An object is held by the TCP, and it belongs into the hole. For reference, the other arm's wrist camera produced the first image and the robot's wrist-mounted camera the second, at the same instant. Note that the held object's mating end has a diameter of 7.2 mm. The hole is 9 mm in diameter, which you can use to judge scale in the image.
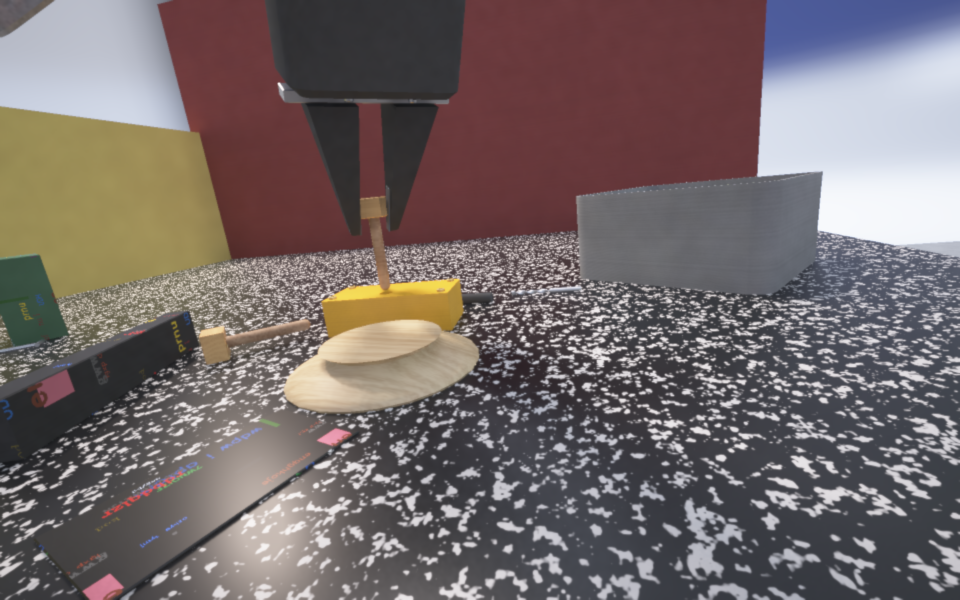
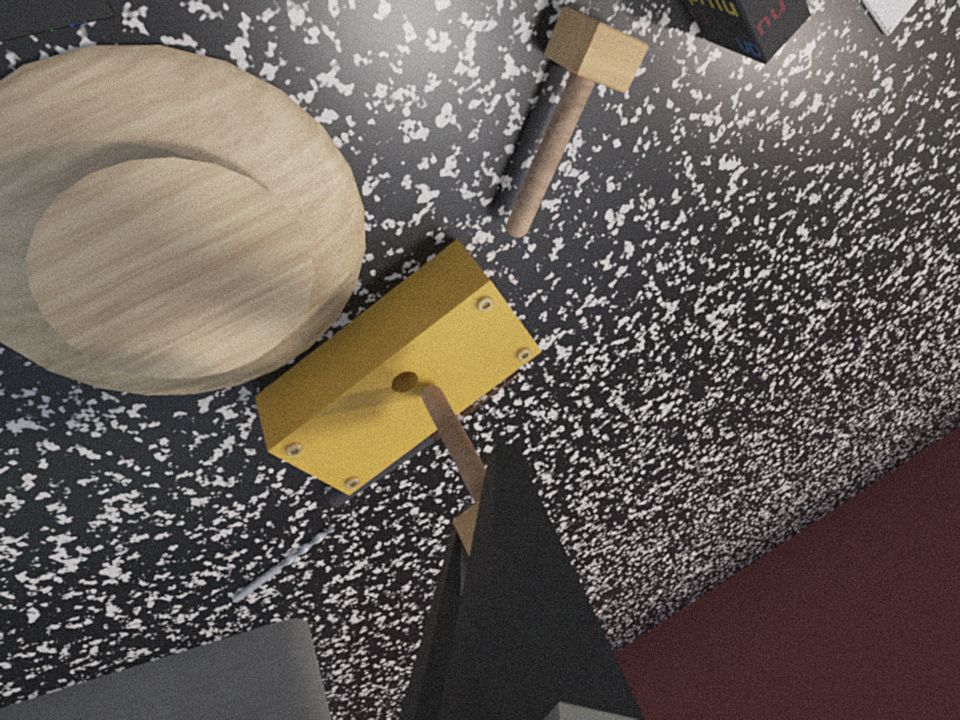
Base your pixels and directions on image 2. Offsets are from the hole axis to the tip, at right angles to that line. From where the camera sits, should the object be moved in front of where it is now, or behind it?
in front
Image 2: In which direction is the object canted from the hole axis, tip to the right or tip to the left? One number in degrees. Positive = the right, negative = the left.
0
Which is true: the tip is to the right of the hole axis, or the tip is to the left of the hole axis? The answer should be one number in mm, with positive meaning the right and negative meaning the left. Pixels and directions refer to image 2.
6
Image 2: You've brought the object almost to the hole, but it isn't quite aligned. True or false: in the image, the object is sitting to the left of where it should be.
False
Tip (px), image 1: (385, 289)
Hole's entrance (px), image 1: (386, 292)
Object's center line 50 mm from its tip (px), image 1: (373, 217)
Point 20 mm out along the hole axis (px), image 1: (381, 263)
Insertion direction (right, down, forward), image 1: [0.10, 0.96, 0.24]
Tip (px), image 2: (428, 389)
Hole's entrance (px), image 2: (404, 382)
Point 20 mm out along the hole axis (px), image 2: (427, 426)
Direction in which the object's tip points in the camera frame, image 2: [-0.41, -0.63, 0.66]
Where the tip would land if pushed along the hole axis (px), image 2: (428, 388)
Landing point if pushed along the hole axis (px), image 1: (385, 290)
